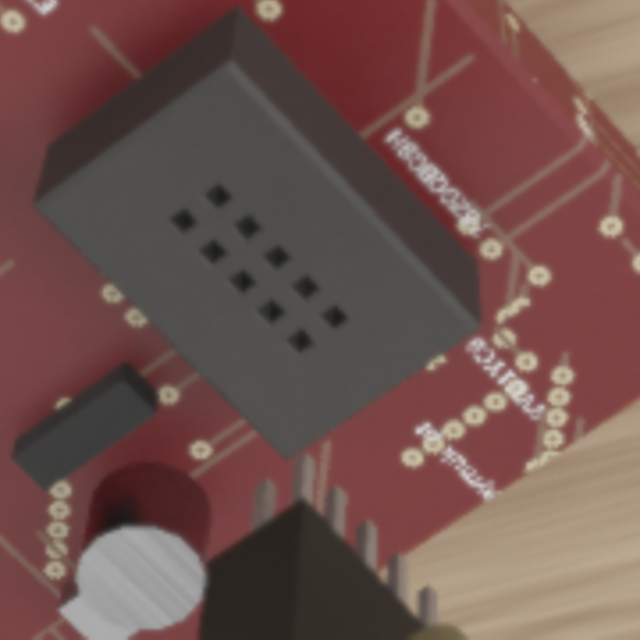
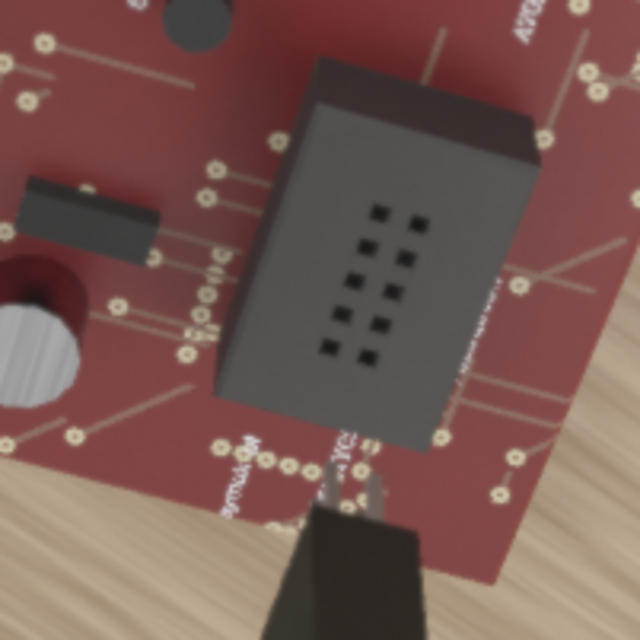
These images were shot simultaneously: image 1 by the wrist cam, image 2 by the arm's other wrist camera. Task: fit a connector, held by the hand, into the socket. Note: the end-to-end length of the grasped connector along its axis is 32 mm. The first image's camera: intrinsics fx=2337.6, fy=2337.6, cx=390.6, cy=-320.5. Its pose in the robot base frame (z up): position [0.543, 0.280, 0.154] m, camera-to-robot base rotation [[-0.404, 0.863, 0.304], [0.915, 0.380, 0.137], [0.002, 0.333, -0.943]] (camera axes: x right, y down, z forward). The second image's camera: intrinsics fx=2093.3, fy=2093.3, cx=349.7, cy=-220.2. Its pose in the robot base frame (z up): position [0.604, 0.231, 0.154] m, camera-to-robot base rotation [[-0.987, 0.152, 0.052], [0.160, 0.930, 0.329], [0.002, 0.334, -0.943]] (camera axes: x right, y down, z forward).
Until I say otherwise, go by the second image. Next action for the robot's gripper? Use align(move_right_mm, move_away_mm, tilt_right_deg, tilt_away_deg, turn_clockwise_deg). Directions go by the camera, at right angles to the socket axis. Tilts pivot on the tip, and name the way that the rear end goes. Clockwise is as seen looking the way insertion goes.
align(3.0, -8.1, -1, 2, -1)

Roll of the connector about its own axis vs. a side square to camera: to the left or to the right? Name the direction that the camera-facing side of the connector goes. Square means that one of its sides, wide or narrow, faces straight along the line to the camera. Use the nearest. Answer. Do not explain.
right

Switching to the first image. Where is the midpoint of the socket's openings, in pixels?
[259, 271]

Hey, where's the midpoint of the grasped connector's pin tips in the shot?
[347, 540]

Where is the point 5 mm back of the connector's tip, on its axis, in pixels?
[344, 605]

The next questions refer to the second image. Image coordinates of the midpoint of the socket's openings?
[373, 288]

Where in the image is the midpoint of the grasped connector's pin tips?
[323, 544]

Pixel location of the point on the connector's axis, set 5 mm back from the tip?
[325, 603]

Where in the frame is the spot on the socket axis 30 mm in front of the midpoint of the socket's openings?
[381, 632]

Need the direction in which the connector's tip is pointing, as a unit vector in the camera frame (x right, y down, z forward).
[-0.03, -0.30, 0.95]

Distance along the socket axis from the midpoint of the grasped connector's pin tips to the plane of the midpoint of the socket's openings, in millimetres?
14 mm

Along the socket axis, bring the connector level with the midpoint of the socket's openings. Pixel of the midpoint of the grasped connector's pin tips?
[326, 397]

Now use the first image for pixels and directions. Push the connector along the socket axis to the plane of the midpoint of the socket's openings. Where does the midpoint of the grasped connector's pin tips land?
[351, 375]

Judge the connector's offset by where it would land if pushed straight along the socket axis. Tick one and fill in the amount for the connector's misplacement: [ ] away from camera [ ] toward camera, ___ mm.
Away from camera, 7 mm

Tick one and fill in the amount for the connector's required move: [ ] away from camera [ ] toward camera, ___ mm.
Toward camera, 7 mm
